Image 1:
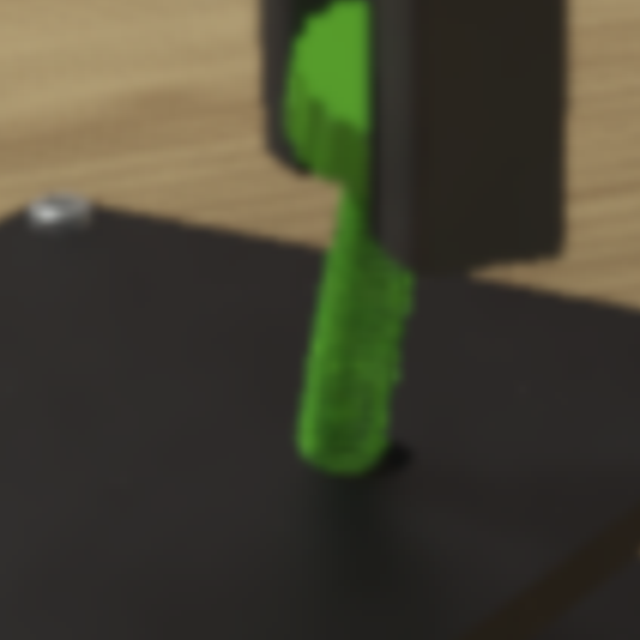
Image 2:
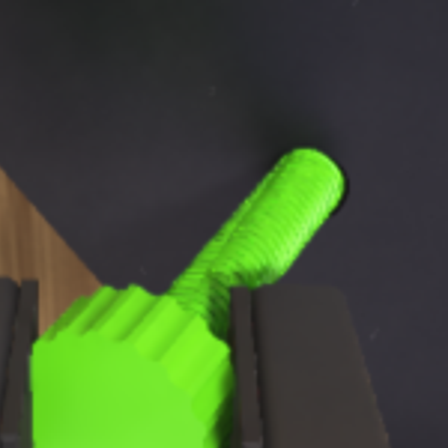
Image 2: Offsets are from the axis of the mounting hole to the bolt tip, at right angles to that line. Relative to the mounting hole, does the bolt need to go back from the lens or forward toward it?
Back from the lens, 1.7 mm.
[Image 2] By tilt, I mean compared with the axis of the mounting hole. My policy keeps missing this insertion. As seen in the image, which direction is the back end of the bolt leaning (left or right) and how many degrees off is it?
Left, 25 degrees
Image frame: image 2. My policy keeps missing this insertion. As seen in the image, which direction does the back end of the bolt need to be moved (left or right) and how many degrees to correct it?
Right, 25 degrees
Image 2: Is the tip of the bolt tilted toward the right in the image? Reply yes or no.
yes
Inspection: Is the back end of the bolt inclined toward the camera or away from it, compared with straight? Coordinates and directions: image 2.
The back end is inclined 7° toward the camera.
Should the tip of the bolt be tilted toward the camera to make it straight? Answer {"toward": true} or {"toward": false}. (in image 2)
{"toward": true}
